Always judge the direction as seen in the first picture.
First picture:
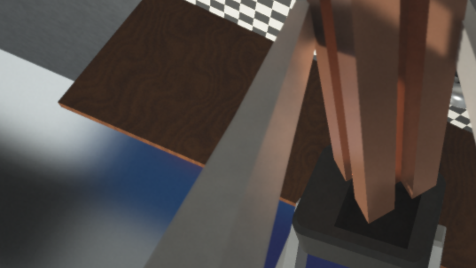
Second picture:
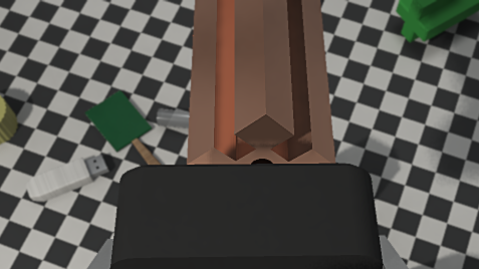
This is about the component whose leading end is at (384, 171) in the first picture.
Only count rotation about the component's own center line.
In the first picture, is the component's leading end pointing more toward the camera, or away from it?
Away
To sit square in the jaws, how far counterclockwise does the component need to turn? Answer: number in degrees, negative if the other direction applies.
-28.8
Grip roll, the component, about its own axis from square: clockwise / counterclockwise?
Counterclockwise
